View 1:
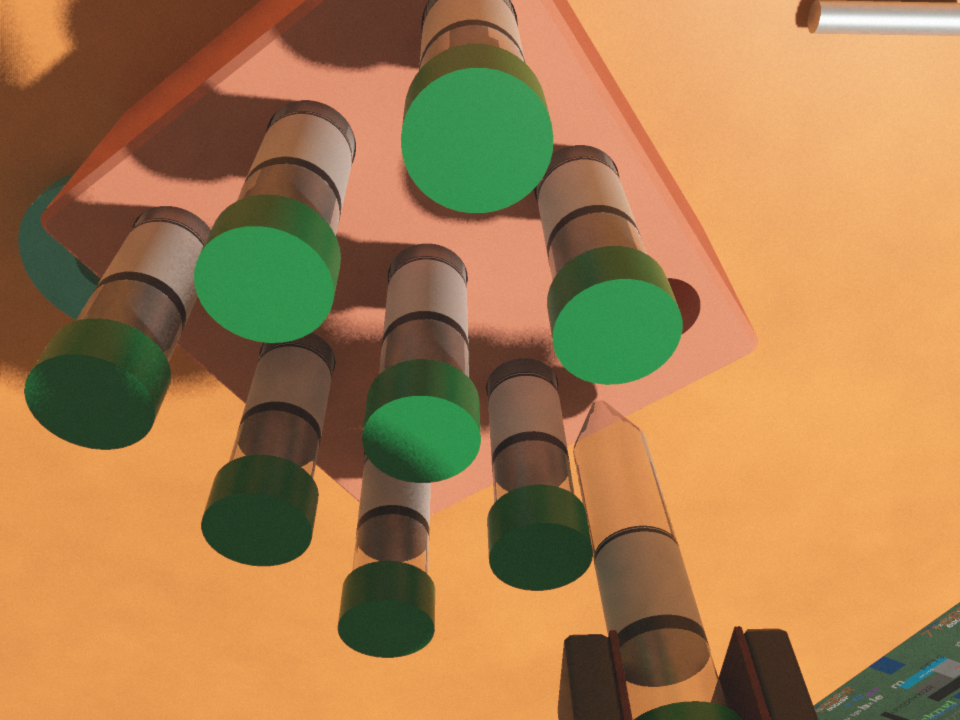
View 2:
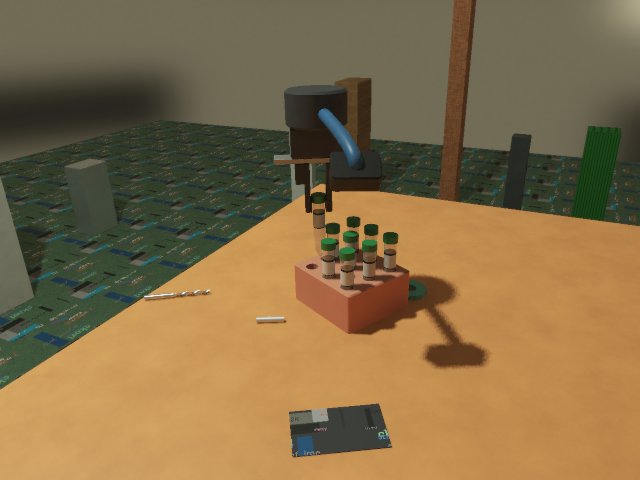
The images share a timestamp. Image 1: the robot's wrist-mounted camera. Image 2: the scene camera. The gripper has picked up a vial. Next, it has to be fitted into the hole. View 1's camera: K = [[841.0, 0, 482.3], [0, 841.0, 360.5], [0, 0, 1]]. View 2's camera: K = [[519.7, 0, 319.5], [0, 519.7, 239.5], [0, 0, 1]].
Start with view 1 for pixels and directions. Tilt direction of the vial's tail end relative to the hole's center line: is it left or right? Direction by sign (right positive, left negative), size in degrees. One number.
1

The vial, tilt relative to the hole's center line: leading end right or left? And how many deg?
left, 1°

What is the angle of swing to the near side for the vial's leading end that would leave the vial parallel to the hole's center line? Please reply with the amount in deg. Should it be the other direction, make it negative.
1

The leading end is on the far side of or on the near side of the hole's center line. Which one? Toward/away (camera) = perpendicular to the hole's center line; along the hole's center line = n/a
far side

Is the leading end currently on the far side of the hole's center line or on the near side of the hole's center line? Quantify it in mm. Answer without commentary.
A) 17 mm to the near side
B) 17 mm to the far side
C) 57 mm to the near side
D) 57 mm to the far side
B
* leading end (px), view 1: [599, 407]
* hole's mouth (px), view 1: [662, 310]
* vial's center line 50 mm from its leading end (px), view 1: [645, 594]
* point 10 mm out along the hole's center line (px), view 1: [672, 339]
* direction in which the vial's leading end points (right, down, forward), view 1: [-0.04, -0.58, 0.81]
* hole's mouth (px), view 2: [312, 266]
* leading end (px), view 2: [320, 255]
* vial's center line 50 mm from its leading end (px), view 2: [319, 220]
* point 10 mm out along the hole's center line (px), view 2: [311, 259]
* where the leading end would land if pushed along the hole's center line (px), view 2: [320, 258]
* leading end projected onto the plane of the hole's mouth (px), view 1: [597, 395]

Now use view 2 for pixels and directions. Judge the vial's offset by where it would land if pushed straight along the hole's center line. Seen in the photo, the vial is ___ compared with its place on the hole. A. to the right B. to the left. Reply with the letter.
A

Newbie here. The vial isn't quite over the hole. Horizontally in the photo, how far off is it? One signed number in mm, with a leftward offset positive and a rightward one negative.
-11 mm
